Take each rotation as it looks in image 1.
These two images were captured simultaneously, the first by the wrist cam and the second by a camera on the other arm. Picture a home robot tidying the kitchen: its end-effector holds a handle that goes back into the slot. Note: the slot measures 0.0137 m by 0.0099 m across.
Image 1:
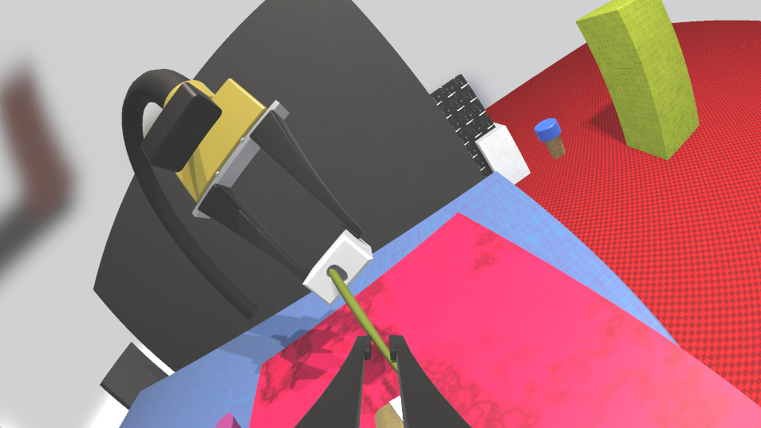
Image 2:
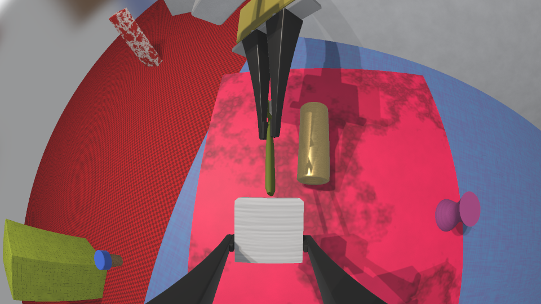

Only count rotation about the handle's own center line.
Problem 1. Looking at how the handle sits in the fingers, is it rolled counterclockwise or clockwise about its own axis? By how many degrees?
Counterclockwise, 9°
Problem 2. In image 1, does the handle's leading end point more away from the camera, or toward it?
Away
